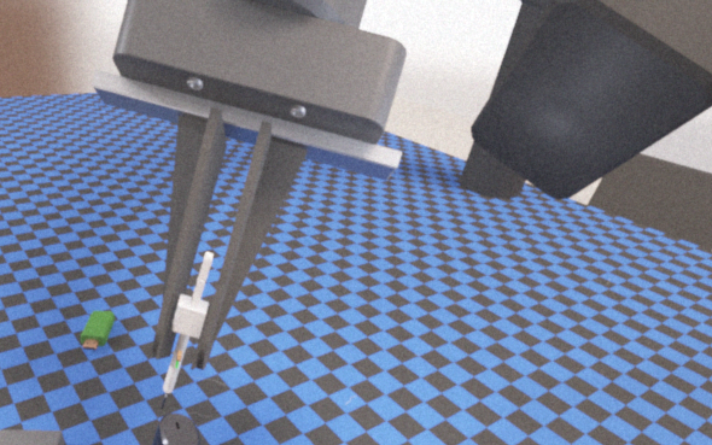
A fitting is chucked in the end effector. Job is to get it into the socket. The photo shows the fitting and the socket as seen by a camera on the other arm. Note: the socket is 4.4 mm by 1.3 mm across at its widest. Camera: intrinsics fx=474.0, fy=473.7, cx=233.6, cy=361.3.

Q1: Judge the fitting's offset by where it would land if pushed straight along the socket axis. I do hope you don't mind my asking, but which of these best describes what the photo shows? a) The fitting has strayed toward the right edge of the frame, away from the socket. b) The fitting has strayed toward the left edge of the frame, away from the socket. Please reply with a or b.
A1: b
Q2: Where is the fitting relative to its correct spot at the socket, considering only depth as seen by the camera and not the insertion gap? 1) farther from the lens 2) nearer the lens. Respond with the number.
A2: 2
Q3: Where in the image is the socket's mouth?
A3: (177, 425)
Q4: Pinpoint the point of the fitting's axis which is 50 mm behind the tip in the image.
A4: (198, 289)
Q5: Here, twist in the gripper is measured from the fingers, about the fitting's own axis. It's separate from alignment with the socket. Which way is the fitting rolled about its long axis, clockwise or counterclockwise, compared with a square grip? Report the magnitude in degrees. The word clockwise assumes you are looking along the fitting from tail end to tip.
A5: Hard to tell from this view: somewhere between 23° clockwise and 20° counterclockwise. A closer look or another angle would help.
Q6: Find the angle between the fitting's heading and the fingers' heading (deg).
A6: 22°
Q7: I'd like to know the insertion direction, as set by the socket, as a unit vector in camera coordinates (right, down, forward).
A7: [-0.31, 0.77, 0.56]
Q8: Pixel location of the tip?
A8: (162, 406)
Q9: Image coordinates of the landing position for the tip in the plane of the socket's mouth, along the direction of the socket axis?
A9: (156, 423)
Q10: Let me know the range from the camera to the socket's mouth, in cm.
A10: 19.5 cm
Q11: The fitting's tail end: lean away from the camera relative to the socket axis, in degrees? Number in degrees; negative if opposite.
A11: 8
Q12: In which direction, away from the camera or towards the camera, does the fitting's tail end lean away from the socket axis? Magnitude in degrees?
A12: Away, 8°
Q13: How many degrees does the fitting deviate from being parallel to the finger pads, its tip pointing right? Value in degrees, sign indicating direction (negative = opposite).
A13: -5
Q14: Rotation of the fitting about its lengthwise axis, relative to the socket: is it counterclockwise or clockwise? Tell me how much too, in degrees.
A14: Can't tell exactly from this view: probably between 52° clockwise and 9° clockwise. A closer look or another angle would help.
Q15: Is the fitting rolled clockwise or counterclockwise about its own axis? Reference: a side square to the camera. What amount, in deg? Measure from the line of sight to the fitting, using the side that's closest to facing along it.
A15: Hard to tell from this view: somewhere between 6° clockwise and 37° counterclockwise. I'd look again from closer, or from another side.
